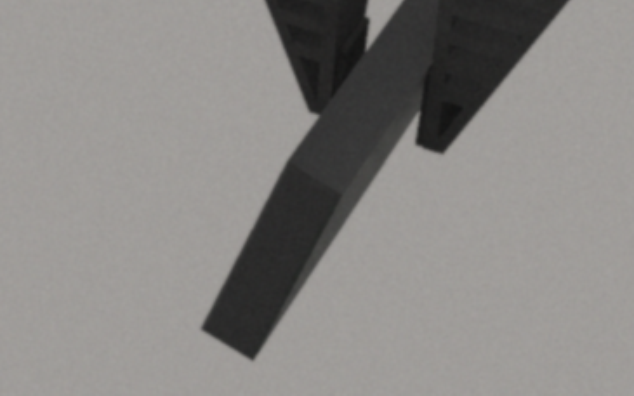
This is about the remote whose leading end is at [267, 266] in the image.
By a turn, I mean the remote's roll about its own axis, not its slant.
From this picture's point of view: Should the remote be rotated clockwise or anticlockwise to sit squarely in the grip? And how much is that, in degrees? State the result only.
anticlockwise, 16°

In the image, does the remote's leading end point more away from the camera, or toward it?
toward

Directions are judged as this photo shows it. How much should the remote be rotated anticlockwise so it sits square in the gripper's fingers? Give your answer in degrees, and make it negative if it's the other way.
16

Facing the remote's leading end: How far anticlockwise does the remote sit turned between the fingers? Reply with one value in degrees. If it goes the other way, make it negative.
-16
